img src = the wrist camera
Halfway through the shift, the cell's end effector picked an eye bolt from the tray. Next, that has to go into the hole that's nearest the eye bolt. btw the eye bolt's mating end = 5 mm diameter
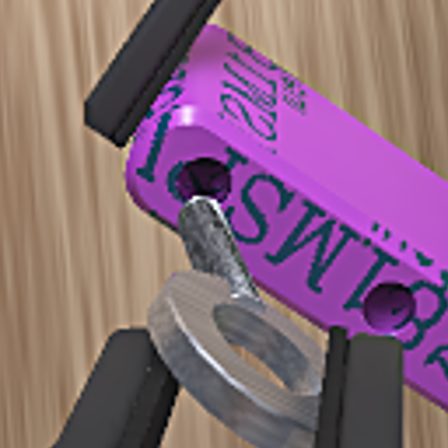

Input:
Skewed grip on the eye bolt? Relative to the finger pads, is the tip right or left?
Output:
Left
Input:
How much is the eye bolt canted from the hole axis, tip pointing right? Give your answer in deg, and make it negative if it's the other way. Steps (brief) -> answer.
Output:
Tip at (199, 217)
30 mm back along its center line: (264, 384)
If it were straight, that would be at (179, 389)
The difference has a component of 84.8 px right
At about 11.92 px/mm, that's 84.8 / 11.92 = 7.1 mm
Its back end leans asin(7.1 / 30) = 14° that way, so its tip points left
Final answer: -14
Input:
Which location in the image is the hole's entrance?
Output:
(204, 184)
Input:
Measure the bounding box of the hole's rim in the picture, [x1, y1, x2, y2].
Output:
[176, 158, 231, 211]
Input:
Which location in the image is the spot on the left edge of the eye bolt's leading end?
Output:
(177, 218)
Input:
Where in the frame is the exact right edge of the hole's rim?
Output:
(231, 186)
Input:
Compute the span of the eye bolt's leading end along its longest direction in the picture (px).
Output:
48 px
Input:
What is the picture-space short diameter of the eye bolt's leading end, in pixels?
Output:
40 px
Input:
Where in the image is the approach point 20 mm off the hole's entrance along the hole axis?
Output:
(193, 277)
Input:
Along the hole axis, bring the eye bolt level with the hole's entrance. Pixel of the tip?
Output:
(203, 183)
